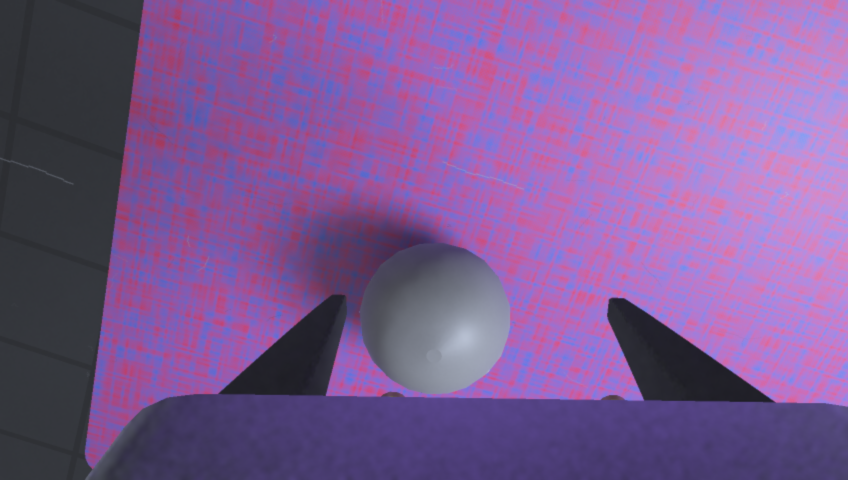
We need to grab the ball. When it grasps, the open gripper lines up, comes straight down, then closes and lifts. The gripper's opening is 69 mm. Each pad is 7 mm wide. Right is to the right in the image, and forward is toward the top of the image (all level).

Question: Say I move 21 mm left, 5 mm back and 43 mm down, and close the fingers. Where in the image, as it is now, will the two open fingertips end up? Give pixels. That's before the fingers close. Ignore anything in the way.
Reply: (303, 260) and (510, 262)

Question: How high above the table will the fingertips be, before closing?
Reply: 27 mm

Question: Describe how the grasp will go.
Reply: A finger catches its edge, and pushes it aside.
